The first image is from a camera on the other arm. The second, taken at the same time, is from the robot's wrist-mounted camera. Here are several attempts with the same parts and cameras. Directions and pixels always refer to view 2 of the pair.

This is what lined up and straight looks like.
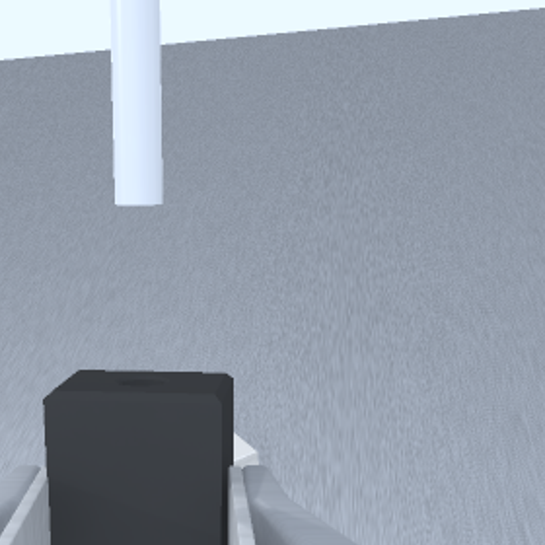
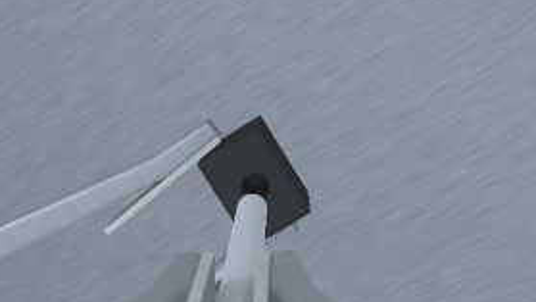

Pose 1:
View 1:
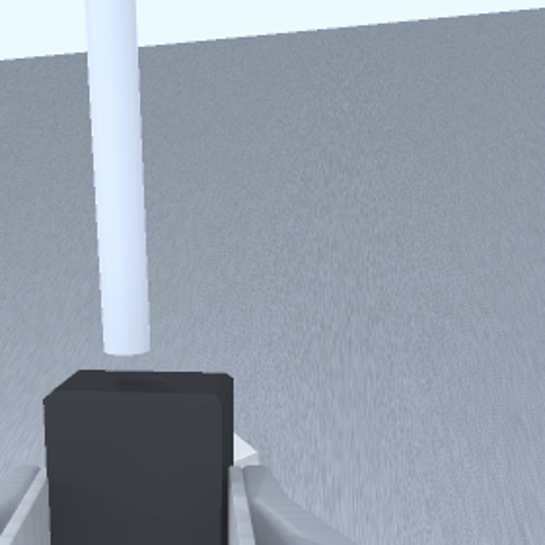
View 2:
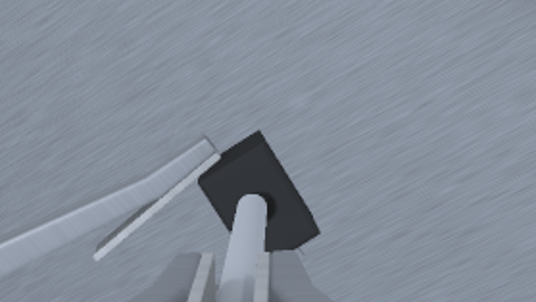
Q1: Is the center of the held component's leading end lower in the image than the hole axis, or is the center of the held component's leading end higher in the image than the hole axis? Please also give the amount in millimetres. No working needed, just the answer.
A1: higher, 0.8 mm

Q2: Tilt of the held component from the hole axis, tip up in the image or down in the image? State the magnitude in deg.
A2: up, 1°

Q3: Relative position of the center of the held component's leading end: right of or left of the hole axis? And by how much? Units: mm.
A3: left, 2.2 mm
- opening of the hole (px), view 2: [261, 208]
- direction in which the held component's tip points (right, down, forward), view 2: [0.00, -0.23, 0.97]
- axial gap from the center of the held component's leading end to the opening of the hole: 4.9 mm
